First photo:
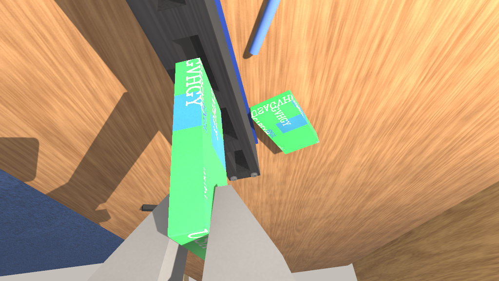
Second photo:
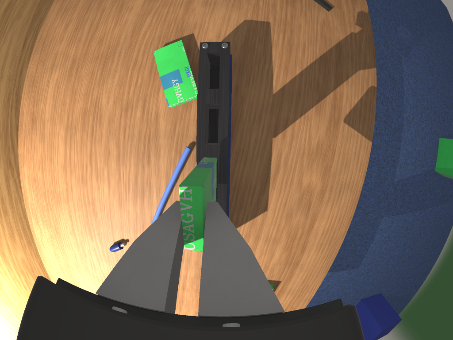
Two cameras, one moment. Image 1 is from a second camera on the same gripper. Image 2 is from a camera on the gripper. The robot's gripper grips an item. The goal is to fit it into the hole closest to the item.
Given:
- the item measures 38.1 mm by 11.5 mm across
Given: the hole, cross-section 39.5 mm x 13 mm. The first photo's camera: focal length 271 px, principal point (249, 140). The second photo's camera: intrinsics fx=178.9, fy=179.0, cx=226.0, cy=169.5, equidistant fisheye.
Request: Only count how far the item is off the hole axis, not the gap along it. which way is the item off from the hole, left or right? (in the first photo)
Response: right
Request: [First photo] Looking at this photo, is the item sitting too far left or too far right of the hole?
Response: It's sitting too far right.
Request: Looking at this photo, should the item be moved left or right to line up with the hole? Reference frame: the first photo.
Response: It should be moved left.
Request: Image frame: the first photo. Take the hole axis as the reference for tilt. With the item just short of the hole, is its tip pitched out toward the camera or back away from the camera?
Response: Back away from the camera
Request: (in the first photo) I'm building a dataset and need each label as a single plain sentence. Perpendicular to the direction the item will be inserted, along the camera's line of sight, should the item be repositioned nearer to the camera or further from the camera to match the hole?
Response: It should be repositioned nearer to the camera.
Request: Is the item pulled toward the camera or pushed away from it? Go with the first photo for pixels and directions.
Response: pushed
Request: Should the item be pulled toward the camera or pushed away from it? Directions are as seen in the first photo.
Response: pulled
